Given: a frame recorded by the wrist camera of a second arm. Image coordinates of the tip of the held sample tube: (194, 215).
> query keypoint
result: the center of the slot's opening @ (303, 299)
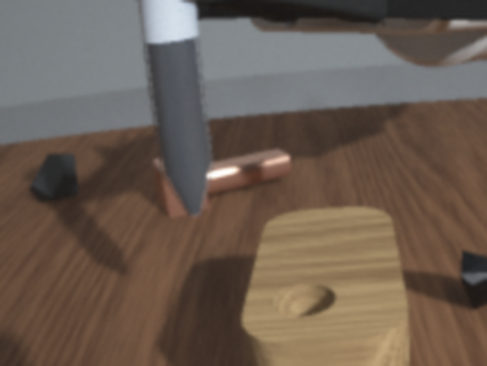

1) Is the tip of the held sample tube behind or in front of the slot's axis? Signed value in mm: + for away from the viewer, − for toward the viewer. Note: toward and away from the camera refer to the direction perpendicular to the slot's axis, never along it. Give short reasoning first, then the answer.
Bottom at (194, 215), slot at (303, 299)
Gap along the axis ≈ 10.7 mm
Pushed straight in, it lands at (200, 251)
Its miss has a component of 62.2 px away from the viewer
Scale that way ≈ 1.84 px/mm
Offset = 62.2 / 1.84 = 33.8 mm
Final answer: 33.8
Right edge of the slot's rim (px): (335, 294)
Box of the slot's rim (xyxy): [271, 283, 335, 316]
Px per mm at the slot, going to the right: 4.4
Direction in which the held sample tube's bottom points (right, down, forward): [0.04, 0.92, 0.40]
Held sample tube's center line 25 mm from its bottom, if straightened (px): (180, 122)
